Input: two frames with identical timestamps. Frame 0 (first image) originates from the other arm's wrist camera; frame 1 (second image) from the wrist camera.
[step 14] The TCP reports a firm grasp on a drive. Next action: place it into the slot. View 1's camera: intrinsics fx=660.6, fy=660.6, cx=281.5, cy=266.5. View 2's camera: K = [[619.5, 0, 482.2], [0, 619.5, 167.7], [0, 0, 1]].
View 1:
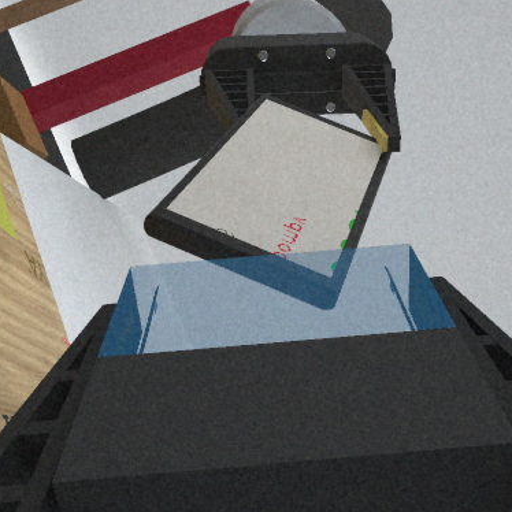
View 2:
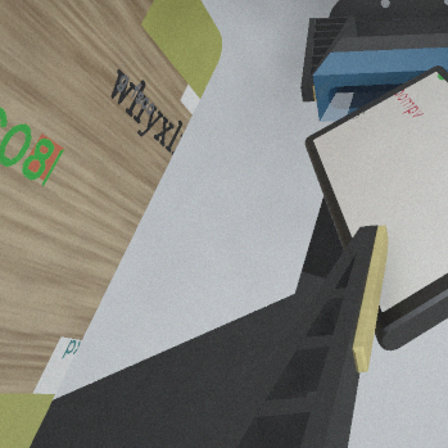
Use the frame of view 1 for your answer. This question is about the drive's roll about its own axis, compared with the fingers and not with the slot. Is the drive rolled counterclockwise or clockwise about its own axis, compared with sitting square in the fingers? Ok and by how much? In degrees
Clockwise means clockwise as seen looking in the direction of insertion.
18.0 degrees counterclockwise
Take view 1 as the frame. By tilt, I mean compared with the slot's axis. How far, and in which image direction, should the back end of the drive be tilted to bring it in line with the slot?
19.0° to the left
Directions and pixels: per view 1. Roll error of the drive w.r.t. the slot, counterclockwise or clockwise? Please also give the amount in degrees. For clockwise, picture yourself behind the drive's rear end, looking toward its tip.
21.6 degrees counterclockwise
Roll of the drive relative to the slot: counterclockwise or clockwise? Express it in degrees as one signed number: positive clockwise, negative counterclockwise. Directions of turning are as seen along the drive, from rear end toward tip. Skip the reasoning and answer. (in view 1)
-21.6
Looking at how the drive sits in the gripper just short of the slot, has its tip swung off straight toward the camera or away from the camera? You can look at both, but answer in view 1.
Its tip has swung 7.6° away from the camera.
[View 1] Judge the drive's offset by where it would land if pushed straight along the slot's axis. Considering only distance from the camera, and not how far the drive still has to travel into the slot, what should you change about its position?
Move it closer to the camera
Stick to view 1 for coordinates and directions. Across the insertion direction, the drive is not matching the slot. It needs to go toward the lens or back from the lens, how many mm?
Toward the lens, 0.7 mm.
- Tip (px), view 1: (237,264)
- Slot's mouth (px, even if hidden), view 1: (273,288)
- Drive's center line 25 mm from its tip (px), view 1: (267,217)
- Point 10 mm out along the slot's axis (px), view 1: (271,269)
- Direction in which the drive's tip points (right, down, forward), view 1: [-0.28, 0.53, -0.80]
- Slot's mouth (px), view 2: (404,95)
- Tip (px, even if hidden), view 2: (376,108)
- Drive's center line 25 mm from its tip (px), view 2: (397,139)
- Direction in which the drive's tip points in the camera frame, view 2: [-0.39, -0.45, 0.81]
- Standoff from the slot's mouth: 15.2 mm
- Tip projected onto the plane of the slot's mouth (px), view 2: (381,95)
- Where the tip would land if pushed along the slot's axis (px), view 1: (237,292)
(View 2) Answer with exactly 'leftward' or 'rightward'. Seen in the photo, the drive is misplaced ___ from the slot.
leftward
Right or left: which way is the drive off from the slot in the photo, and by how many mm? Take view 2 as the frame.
Left, 7.8 mm
